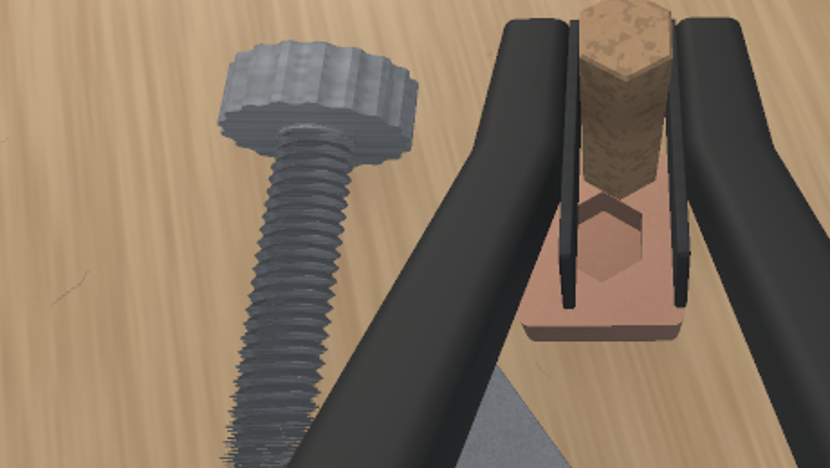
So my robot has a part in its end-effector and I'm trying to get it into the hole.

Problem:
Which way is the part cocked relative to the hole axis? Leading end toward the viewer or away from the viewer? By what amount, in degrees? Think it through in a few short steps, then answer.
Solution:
Leading end at (619, 162)
30 mm back along its center line: (624, 64)
If it were straight, that would be at (619, 77)
The difference has a component of 13.5 px away from the viewer
At about 7.79 px/mm, that's 13.5 / 7.79 = 1.7 mm
Its tail end leans asin(1.7 / 30) = 3° that way, so its leading end points toward the viewer
Final answer: 3° toward

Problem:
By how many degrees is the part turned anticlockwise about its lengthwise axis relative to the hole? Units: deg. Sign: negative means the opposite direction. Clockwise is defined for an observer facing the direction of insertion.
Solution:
0

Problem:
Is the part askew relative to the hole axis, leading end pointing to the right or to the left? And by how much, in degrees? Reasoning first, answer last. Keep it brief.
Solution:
Leading end at (619, 162)
30 mm back along its center line: (624, 64)
If it were straight, that would be at (619, 77)
The difference has a component of 5.2 px to the right
At about 8.53 px/mm, that's 5.2 / 8.53 = 0.6 mm
Its tail end leans asin(0.6 / 30) = 1° that way, so its leading end points to the left
Final answer: 1° left

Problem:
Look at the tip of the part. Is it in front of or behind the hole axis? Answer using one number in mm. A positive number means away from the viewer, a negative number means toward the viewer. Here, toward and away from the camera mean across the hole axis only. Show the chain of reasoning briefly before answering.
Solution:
Leading end at (619, 162), hole at (602, 236)
Gap along the axis ≈ 9.1 mm
Pushed straight in, it lands at (619, 181)
Its miss has a component of 54.0 px away from the viewer
Scale that way ≈ 6.45 px/mm
Offset = 54.0 / 6.45 = 8.4 mm
Final answer: 8.4

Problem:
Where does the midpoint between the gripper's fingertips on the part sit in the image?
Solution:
(622, 47)

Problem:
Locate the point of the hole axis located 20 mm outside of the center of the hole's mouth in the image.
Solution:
(599, 196)

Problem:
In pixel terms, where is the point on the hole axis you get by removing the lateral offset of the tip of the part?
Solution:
(601, 219)
